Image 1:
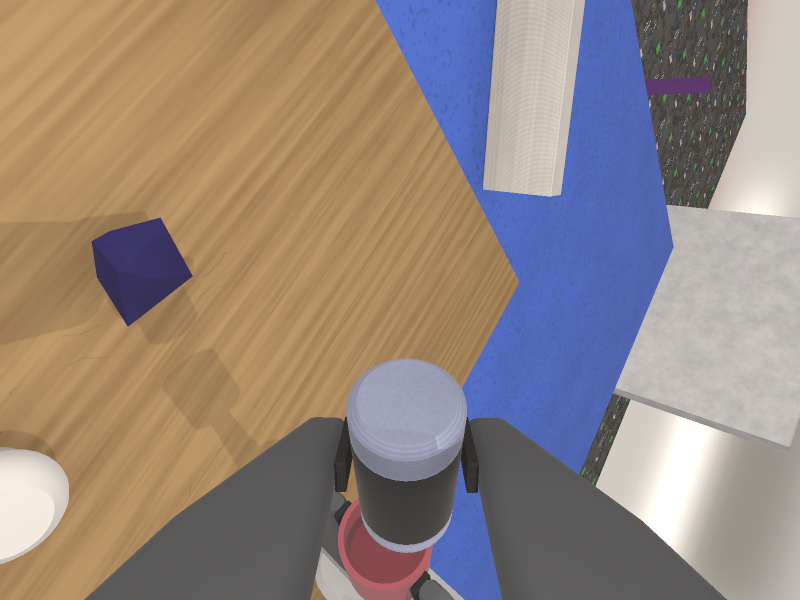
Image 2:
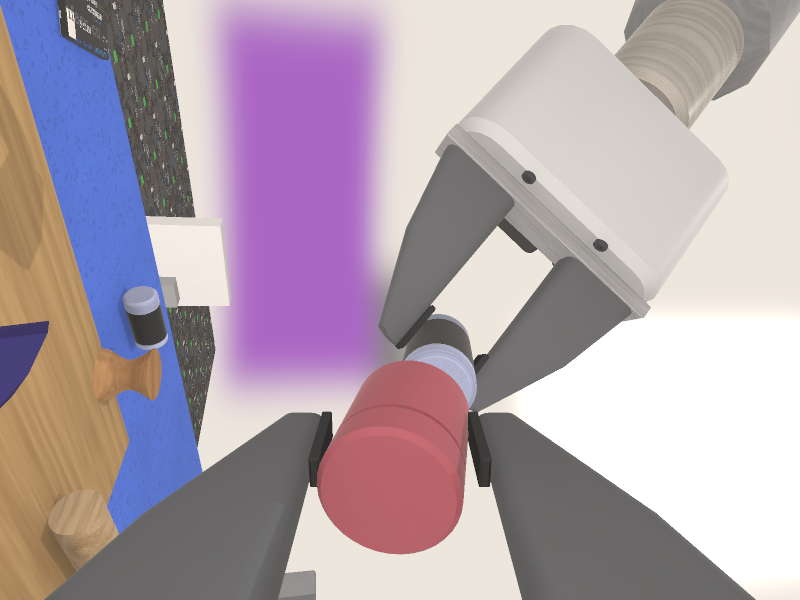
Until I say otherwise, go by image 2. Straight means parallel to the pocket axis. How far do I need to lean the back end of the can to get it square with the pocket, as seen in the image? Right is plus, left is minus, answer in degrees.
3°
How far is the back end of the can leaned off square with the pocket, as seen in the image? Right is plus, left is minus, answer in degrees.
-3°
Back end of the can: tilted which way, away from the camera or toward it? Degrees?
Away from the camera, 6°
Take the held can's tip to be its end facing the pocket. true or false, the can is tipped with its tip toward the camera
true
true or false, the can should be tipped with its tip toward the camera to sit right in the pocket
false
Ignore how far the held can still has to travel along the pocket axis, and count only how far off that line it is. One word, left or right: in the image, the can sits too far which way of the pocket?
right
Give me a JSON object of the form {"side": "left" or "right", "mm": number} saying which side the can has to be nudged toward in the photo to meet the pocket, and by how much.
{"side": "left", "mm": 5}
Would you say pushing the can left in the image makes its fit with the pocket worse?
No
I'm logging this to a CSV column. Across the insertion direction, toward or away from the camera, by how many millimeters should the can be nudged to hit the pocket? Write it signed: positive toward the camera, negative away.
4
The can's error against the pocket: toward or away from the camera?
Away
